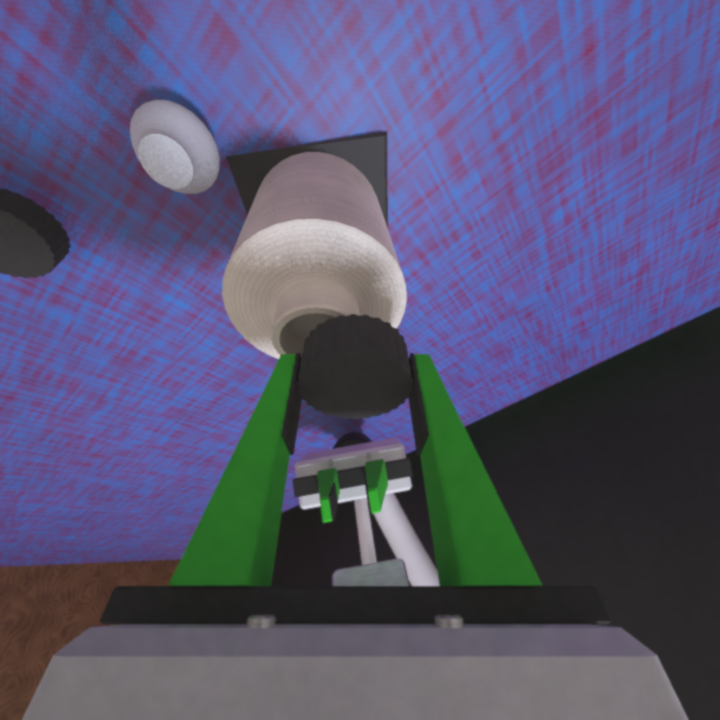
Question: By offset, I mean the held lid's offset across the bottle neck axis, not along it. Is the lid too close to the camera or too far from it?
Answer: Too far
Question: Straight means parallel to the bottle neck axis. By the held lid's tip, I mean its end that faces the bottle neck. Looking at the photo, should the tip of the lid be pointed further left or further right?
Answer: It should be pointed further left.
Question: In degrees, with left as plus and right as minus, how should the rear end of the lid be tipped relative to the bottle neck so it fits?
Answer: -4°
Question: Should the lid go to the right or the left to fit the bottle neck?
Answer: It should go to the left.
